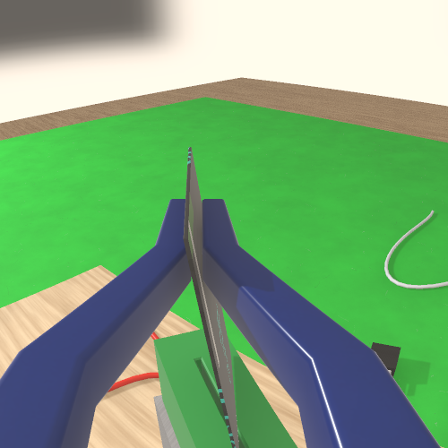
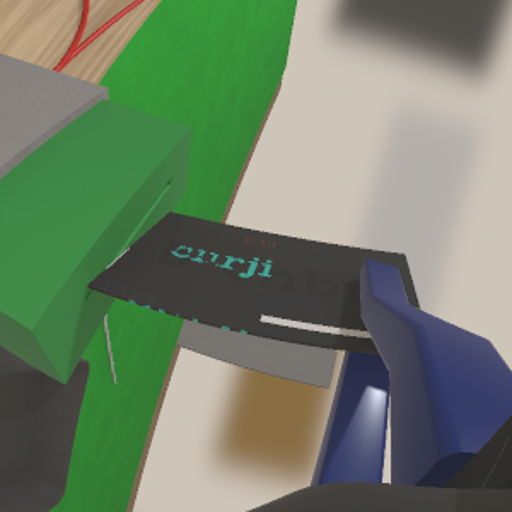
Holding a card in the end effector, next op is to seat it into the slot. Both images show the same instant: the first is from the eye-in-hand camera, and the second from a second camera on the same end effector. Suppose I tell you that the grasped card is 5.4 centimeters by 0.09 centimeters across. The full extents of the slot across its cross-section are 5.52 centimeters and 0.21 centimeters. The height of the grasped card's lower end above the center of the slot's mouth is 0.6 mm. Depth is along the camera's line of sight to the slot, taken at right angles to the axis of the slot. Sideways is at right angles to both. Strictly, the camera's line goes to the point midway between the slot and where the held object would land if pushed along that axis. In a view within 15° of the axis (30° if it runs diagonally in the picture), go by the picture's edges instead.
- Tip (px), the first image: x=234, y=405
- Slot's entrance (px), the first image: x=223, y=409
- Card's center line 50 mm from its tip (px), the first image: x=211, y=298
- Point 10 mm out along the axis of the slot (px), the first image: x=222, y=391
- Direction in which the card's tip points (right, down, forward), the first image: [0.17, 0.95, 0.26]
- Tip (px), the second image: x=134, y=243
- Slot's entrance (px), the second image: x=132, y=233
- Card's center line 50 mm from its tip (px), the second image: x=293, y=279
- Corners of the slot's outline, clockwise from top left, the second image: x=170, y=180, x=169, y=185, x=88, y=301, x=86, y=297
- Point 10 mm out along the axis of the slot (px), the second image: x=161, y=244
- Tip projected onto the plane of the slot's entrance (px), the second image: x=133, y=242
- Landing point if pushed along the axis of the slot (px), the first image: x=234, y=406

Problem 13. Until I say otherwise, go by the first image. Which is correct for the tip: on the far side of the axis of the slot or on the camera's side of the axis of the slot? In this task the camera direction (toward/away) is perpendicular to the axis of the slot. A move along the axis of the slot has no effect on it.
Far side

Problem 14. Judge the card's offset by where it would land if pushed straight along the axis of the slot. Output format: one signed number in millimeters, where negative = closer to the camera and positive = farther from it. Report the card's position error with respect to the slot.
1.0

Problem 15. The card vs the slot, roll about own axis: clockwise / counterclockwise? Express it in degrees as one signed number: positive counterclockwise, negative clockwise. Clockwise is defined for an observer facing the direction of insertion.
-18

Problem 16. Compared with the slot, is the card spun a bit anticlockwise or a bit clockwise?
clockwise

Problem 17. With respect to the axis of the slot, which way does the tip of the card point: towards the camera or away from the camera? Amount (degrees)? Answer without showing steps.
Away, 1°

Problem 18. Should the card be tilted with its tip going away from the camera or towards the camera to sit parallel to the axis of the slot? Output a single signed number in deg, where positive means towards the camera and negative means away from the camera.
1

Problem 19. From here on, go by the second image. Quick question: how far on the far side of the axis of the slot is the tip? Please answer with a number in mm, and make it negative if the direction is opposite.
2.8
